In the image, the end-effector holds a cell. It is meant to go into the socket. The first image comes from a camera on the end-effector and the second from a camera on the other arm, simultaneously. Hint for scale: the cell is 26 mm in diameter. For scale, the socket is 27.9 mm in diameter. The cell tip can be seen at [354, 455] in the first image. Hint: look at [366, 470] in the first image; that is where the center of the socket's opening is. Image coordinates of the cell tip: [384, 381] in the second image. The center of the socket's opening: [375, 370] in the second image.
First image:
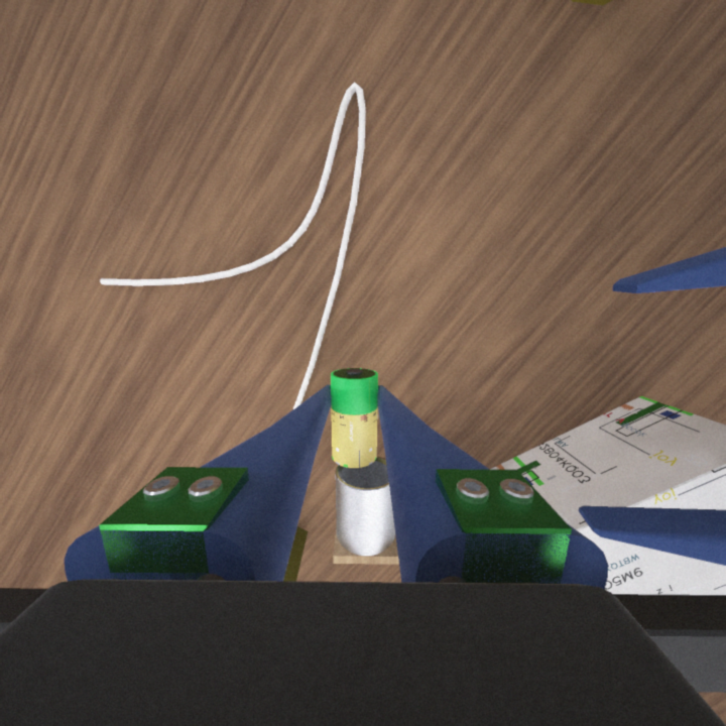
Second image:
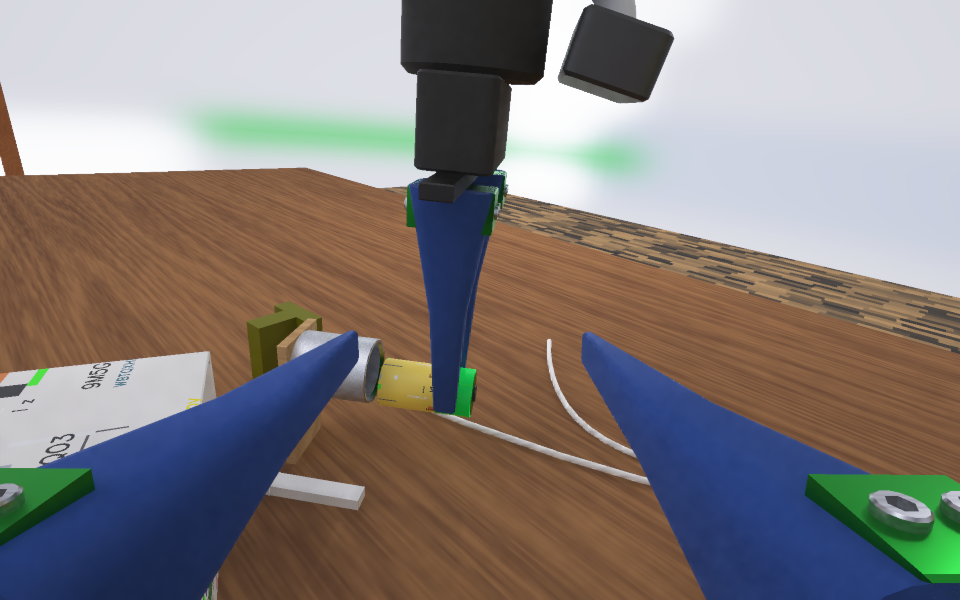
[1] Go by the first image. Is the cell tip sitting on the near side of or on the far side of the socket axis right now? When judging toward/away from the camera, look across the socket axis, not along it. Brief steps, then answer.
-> The first image: tip at [354, 455], socket at [366, 470]
The second image: tip at [384, 381], socket at [375, 370]
Let g be the gap along the axis, d the offset away from the first image's camera, and s the offset to the right in the first image
s ≈ -6.8 mm
In the first image it looks 7.8 mm out along the axis: 0.84 g + 0.54 d + 0.01 s = 7.8
In the second image it looks 5.0 mm across the axis (down is positive): 0.85 d + 0.53 s = 5.0
Solving: g = 2.9 mm, d = 10.1 mm
So: Far side
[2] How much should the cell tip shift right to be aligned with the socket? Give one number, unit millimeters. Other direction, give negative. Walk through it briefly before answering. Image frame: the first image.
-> Tip at [354, 455], socket at [366, 470]
Gap along the axis ≈ 2.9 mm
Pushed straight in, it lands at [354, 460]
Its miss has a component of 11.9 px left
Scale that way ≈ 1.75 px/mm
Offset = 11.9 / 1.75 = 6.8 mm
So: 6.8
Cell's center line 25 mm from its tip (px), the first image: [354, 415]
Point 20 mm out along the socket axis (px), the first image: [366, 437]
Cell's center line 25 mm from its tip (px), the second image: [428, 387]
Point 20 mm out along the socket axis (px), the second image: [411, 375]
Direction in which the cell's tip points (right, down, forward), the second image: [-0.99, -0.12, 0.08]
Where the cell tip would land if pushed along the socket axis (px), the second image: [378, 380]
